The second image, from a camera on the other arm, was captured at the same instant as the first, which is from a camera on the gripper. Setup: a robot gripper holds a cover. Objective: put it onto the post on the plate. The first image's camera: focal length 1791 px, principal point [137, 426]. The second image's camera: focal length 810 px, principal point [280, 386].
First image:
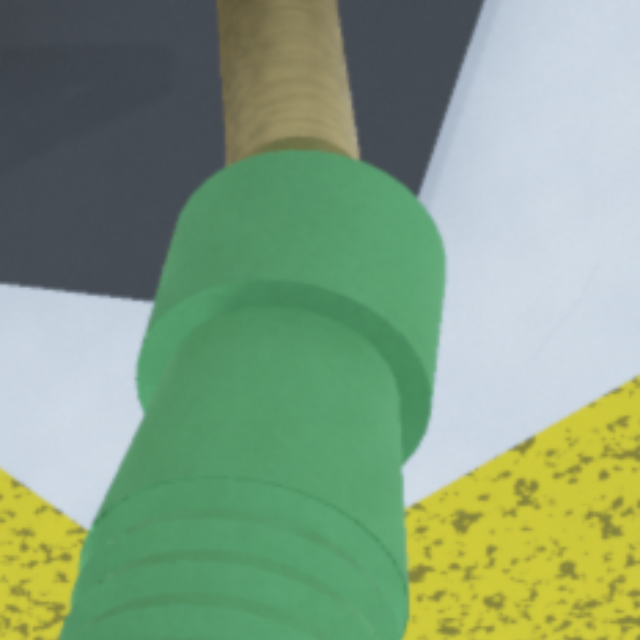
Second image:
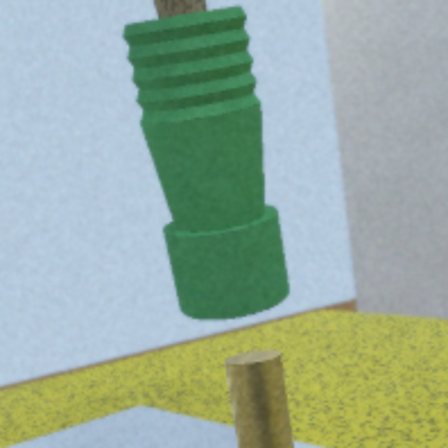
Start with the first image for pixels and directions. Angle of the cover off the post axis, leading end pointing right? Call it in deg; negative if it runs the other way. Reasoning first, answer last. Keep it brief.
Leading end at [308, 261]
30 mm back along its center line: [256, 521]
If it were straight, that would be at [337, 529]
The difference has a component of 79.9 px left
At about 14.19 px/mm, that's 79.9 / 14.19 = 5.6 mm
Its back end leans asin(5.6 / 30) = 11° that way, so its leading end points right
Answer: 11
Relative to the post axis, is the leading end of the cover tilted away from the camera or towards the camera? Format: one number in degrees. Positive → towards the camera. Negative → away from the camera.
-2
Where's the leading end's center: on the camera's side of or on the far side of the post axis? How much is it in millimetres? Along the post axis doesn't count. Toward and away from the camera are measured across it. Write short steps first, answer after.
The first image: leading end at [308, 261], post at [296, 191]
The second image: leading end at [235, 300], post at [252, 356]
Let g be the gap along the axis, d the offset away from the first image's camera, and s the offset to the right in the first image
s ≈ 0.4 mm
In the first image it looks 5.9 mm out along the axis: 0.6 g + 0.8 d = 5.9
In the second image it looks 11.9 mm out along the axis: 0.98 g + 0.01 d + 0.2 s = 11.9
Solving: g = 12.1 mm, d = -1.7 mm
Answer: camera's side, 1.7 mm
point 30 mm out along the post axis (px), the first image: [320, 428]
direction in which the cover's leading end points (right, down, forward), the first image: [0.19, -0.68, 0.71]
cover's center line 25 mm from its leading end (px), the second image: [212, 176]
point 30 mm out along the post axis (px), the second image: [230, 209]
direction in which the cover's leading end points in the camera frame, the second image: [0.15, 0.90, 0.42]
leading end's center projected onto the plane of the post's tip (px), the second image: [243, 357]
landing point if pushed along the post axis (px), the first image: [299, 174]
